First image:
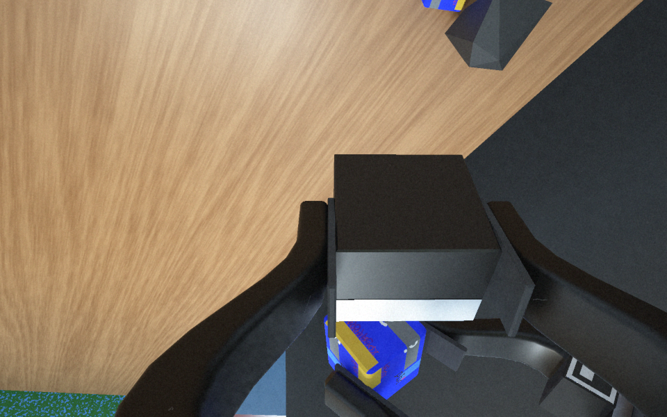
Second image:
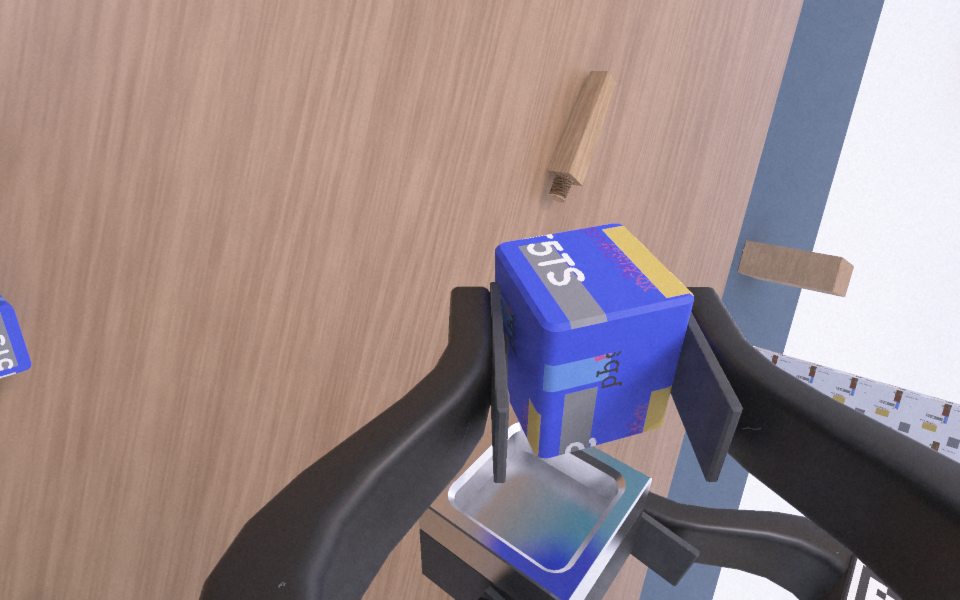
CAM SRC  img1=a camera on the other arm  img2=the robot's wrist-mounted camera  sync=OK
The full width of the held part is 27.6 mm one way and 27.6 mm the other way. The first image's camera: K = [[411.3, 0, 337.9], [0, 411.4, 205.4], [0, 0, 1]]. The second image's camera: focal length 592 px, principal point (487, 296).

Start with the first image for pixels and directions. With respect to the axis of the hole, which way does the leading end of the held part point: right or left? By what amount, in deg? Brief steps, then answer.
Leading end at (374, 323)
30 mm back along its center line: (372, 363)
If it were straight, that would be at (368, 363)
The difference has a component of 4.0 px right
At about 2.47 px/mm, that's 4.0 / 2.47 = 1.6 mm
Its back end leans asin(1.6 / 30) = 3° that way, so its leading end points left
Answer: 3° left
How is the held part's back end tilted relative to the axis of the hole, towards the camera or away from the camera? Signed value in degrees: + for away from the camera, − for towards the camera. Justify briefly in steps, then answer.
Leading end at (374, 323)
30 mm back along its center line: (372, 363)
If it were straight, that would be at (368, 363)
The difference has a component of 0.9 px away from the camera
At about 2.31 px/mm, that's 0.9 / 2.31 = 0.4 mm
Its back end leans asin(0.4 / 30) = 1° that way, so its leading end points towards the camera
Answer: 1
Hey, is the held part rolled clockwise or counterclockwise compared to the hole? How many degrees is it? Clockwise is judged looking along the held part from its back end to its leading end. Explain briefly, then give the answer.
Across its leading end, its midline runs from (345, 343) to (401, 305)
Matched to the hole, that would run from (338, 324) to (410, 322)
So it's rolled about 35° clockwise
Answer: 35° clockwise
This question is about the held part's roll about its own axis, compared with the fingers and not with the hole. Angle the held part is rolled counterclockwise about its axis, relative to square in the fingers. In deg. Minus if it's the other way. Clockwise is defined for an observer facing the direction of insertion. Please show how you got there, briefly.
Across its leading end, its midline runs from (345, 343) to (401, 305)
Square in the fingers, that would run from (353, 350) to (393, 299)
So it's rolled about 17° counterclockwise
Answer: 17
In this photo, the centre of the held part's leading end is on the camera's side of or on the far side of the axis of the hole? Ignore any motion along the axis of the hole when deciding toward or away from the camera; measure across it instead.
camera's side
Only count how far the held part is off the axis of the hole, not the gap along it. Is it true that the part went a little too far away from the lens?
No
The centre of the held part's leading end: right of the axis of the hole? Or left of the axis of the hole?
left
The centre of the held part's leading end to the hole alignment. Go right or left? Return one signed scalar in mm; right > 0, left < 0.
4.1
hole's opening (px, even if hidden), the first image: (395, 267)
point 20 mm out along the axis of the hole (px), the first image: (389, 303)
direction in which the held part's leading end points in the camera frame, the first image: [-0.04, -0.74, -0.67]
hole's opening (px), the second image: (538, 488)
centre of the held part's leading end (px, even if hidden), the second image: (574, 396)
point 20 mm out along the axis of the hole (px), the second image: (545, 427)
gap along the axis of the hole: 27.6 mm
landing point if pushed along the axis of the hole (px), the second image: (561, 481)
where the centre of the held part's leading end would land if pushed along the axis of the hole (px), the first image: (380, 275)
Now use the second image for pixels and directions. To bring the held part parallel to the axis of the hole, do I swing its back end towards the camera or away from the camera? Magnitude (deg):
3° away
